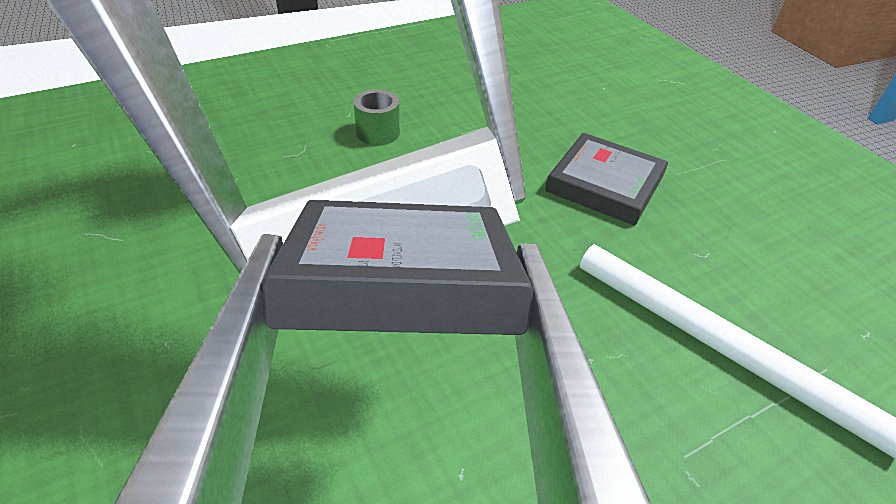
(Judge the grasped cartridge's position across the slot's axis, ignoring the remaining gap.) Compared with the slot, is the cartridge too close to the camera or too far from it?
Too close

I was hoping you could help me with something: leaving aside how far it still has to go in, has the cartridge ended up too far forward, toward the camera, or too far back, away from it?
forward

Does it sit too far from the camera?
No.

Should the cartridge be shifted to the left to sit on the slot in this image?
Yes

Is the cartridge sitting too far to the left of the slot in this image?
No

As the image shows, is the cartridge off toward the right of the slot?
Yes

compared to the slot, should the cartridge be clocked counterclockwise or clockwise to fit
counterclockwise
